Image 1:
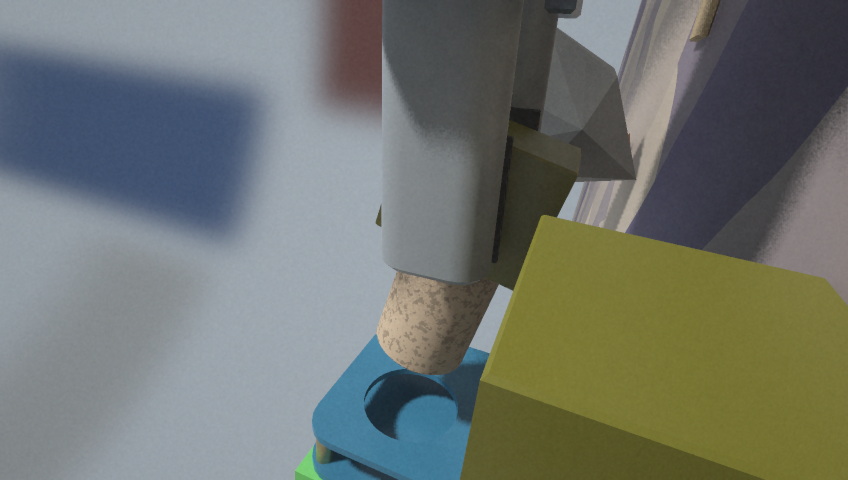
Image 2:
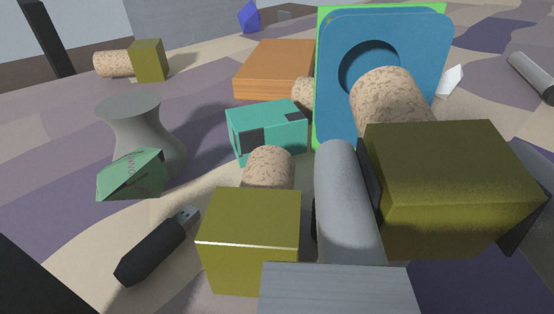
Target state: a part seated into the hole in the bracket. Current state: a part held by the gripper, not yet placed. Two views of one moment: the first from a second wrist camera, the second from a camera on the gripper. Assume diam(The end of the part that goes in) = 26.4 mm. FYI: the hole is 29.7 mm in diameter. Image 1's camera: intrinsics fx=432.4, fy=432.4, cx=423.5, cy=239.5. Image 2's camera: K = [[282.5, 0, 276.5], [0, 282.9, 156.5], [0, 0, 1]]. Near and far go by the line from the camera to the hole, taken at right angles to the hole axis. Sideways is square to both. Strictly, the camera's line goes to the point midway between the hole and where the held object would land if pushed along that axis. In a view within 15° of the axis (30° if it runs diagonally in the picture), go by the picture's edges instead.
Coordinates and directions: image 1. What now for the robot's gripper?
Swing the part's rear end 12° left, pivoting on its tip. Then slide it straight in.
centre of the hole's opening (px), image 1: [411, 402]
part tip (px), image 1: [418, 345]
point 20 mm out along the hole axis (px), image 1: [417, 352]
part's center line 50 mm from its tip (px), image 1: [481, 192]
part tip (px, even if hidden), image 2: [379, 90]
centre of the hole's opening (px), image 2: [368, 71]
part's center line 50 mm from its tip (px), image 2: [420, 188]
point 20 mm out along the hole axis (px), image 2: [378, 88]
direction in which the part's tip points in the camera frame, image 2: [-0.02, -0.76, 0.65]
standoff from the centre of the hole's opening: 22.4 mm
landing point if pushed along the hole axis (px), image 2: [368, 71]
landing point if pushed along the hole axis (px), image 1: [411, 401]
